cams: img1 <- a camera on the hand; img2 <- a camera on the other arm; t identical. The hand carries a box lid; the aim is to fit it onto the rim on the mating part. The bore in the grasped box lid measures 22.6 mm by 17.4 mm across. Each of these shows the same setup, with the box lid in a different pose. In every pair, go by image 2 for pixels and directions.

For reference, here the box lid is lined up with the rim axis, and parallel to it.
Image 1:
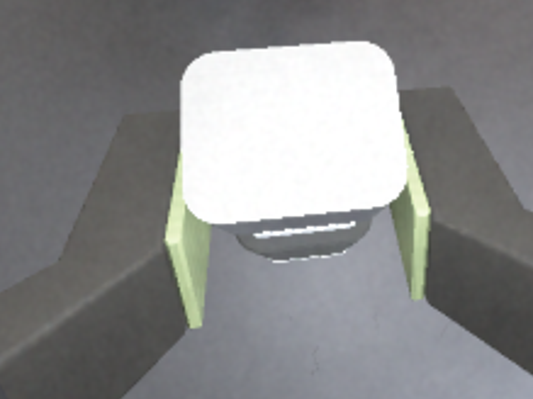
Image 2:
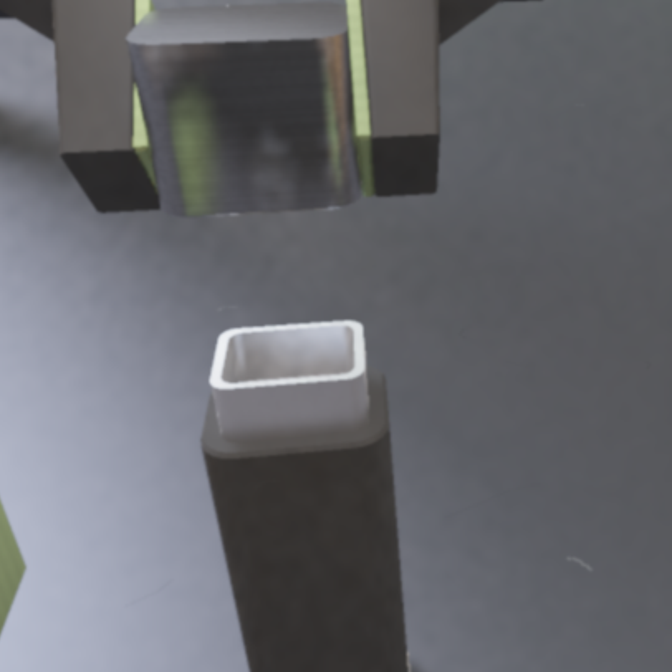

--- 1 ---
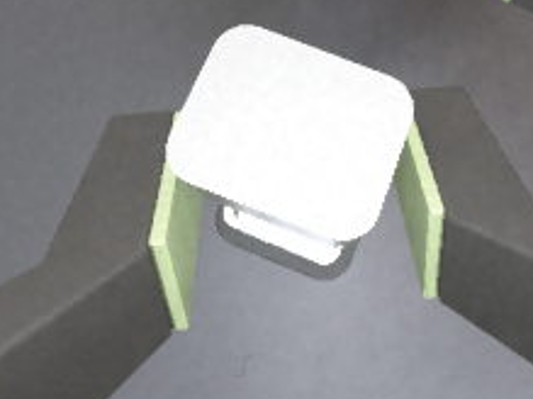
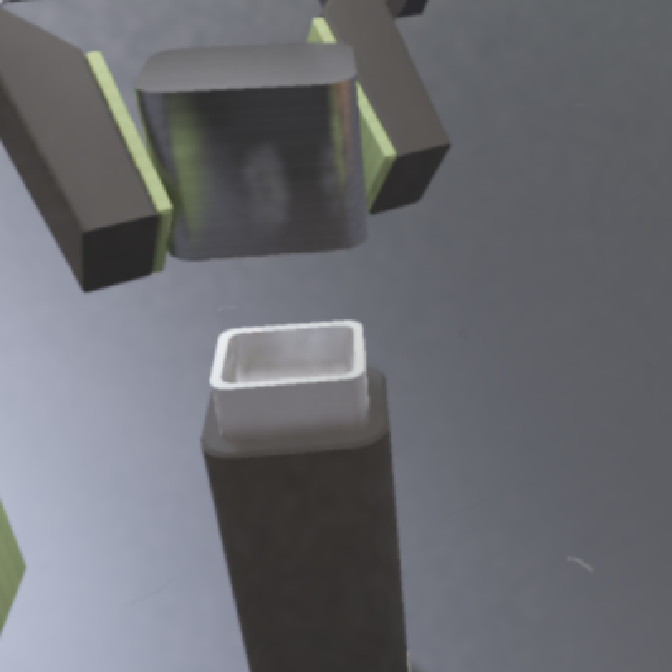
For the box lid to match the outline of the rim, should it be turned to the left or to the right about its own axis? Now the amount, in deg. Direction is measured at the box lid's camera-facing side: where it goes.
1° left
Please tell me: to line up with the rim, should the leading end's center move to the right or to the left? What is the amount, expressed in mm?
0.0 mm
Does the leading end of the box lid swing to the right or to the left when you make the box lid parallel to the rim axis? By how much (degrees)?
0°
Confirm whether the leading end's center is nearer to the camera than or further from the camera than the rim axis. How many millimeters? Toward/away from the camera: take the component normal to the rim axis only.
3.4 mm nearer
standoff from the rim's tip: 21.9 mm

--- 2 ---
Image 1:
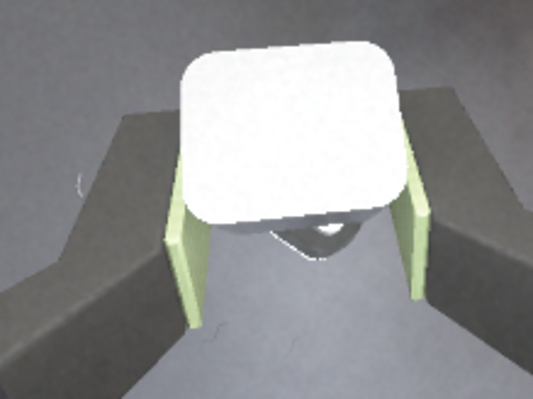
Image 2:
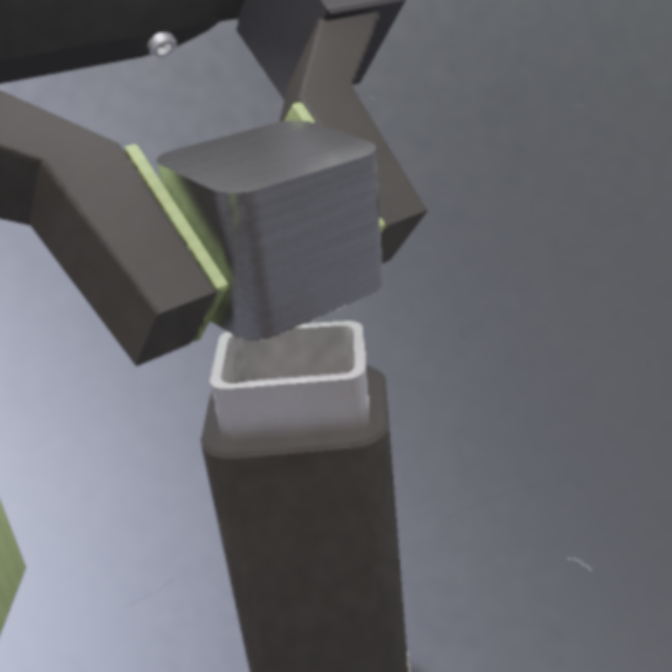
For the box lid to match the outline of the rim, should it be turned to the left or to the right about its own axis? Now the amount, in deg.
39° left
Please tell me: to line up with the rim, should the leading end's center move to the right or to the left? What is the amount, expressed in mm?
0.4 mm left
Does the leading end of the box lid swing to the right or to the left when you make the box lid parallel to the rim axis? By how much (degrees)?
1° right
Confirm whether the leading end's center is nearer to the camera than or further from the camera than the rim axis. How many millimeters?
2.5 mm further
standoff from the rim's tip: 8.8 mm
